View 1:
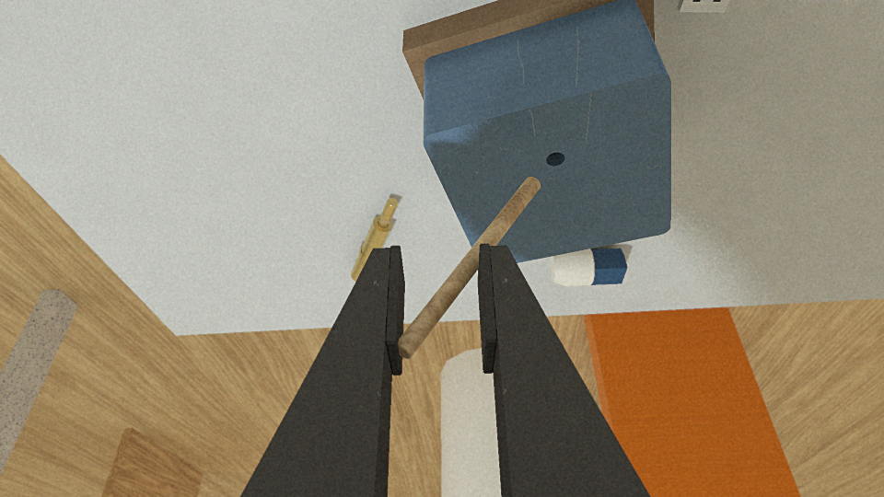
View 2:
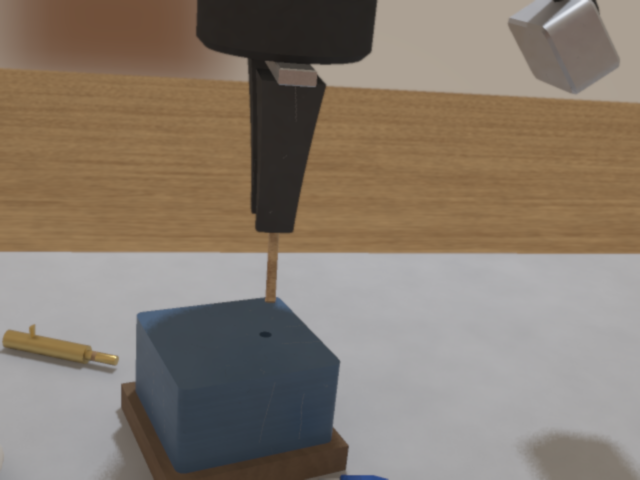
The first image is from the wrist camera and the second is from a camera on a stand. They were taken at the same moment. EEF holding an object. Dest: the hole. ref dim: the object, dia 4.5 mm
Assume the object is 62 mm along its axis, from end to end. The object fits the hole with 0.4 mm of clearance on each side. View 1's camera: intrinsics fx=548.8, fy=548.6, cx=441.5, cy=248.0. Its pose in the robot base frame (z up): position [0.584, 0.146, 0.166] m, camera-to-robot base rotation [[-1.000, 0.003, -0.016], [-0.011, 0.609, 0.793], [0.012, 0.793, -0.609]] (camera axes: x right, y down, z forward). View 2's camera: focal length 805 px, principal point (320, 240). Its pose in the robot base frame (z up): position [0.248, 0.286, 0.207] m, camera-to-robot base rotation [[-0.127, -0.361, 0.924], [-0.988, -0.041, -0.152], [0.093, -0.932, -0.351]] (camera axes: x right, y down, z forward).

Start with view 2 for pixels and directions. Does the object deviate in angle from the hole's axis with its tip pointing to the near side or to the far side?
Near side
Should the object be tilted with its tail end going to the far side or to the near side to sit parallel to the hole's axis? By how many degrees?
Near side, 33°
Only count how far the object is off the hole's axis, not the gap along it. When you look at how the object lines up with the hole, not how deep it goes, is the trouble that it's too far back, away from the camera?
Yes
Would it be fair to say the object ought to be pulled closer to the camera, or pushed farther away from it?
pulled
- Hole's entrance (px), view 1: (555, 159)
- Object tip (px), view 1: (533, 182)
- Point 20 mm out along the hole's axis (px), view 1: (565, 211)
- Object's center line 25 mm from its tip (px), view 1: (488, 241)
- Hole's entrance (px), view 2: (265, 334)
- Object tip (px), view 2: (270, 302)
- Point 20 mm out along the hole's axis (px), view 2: (268, 291)
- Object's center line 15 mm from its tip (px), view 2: (272, 267)
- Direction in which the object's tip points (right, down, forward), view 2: [-0.04, 0.97, -0.22]
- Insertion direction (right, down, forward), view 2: [-0.09, 0.93, 0.35]
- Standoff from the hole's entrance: 11.3 mm
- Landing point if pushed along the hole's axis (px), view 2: (268, 326)
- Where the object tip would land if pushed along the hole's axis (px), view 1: (529, 154)
